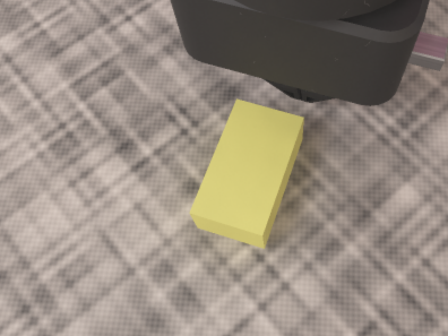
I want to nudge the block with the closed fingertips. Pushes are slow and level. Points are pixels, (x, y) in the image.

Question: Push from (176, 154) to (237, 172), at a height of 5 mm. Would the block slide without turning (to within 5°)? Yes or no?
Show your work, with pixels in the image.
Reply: In the image, it goes mostly right.
The center of mass is at (250, 173).
The push's line passes through the center of mass.
Pushing right, through the center of mass, slides it with almost no turn.
Answer: Yes
